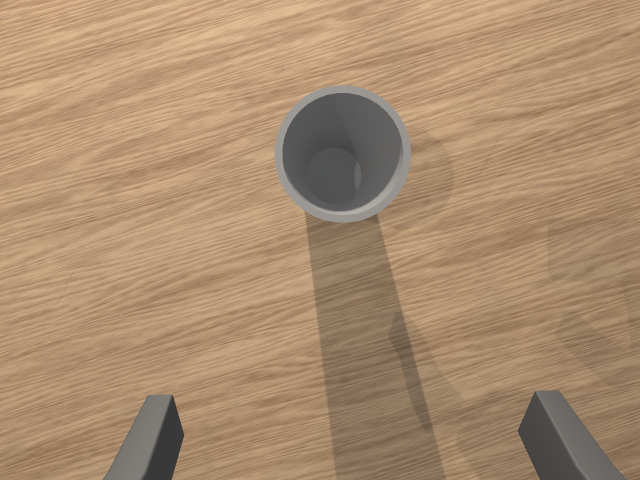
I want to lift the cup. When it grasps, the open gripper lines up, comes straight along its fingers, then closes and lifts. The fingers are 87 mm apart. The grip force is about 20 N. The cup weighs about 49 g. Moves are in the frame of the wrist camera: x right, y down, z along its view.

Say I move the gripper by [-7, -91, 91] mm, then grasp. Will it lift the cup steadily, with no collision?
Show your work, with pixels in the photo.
Open fingertips: [230, 139] and [414, 139]
Their height above the table: 83 mm
Way in: clear.
The fingers overlap it by 10 mm from their tips.
Width at the pads: 61 mm
Once gripped, the pads press on it head-on.
Weight: about 49 g
Center of mass: [337, 167]
The pads can hold that.
Answer: Yes.

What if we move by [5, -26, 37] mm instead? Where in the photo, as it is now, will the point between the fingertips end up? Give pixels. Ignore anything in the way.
[359, 292]

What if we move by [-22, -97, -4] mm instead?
[262, 18]

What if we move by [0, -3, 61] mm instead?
[341, 340]

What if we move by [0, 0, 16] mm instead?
[349, 390]

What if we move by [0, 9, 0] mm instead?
[353, 451]

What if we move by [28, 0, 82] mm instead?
[399, 337]
